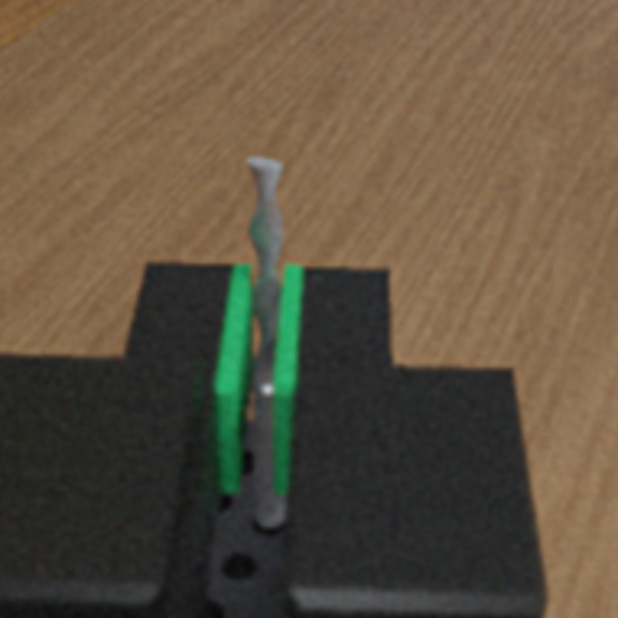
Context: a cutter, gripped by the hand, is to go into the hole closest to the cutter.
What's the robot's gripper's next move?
It's lined up and straight, so guide it straight in.
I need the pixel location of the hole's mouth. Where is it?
(269, 522)
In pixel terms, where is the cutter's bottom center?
(270, 517)
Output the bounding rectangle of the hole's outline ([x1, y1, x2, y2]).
[252, 509, 286, 535]
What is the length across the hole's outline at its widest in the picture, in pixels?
34
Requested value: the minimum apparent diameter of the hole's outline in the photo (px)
26
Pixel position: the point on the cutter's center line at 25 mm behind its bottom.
(267, 373)
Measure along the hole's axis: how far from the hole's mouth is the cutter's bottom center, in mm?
1.2 mm
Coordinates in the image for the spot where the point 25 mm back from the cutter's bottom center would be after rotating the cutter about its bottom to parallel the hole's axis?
(267, 373)
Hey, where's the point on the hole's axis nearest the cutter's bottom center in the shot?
(269, 516)
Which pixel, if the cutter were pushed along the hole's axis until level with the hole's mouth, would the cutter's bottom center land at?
(270, 523)
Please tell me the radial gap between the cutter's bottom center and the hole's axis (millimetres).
0.2
